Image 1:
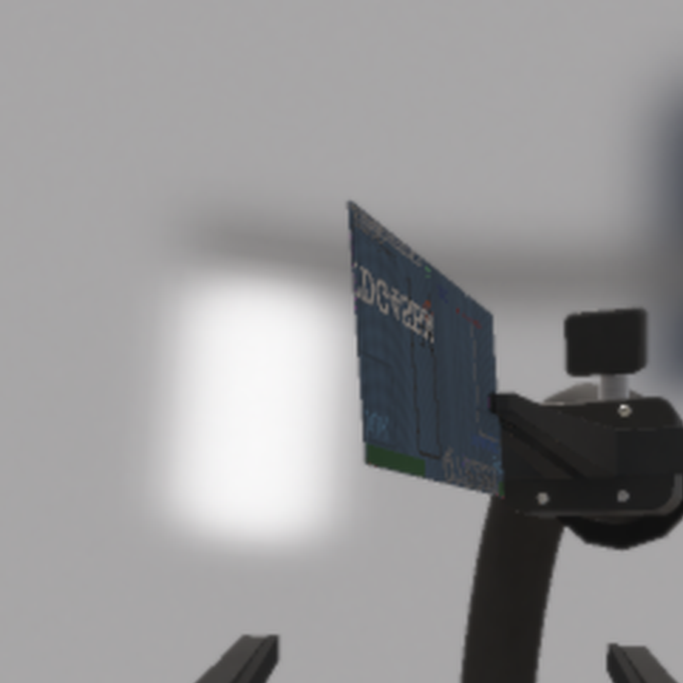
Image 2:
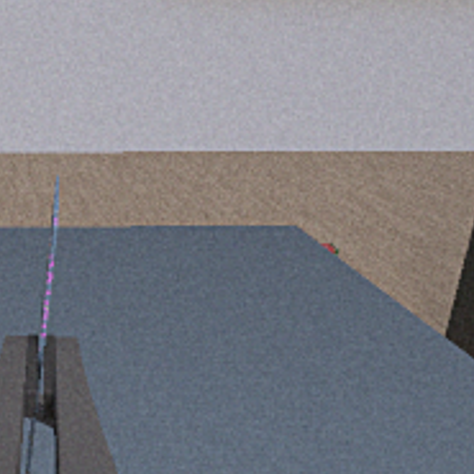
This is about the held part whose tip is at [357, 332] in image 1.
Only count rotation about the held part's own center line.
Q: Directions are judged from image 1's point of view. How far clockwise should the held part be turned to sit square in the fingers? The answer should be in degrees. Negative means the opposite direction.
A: 5
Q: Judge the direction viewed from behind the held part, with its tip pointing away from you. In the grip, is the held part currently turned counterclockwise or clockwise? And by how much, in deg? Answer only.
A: 5 degrees clockwise
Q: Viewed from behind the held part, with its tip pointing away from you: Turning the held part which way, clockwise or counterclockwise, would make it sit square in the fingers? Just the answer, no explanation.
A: Counterclockwise
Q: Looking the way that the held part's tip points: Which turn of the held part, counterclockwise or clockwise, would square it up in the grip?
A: Counterclockwise
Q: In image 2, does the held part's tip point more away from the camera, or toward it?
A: Away
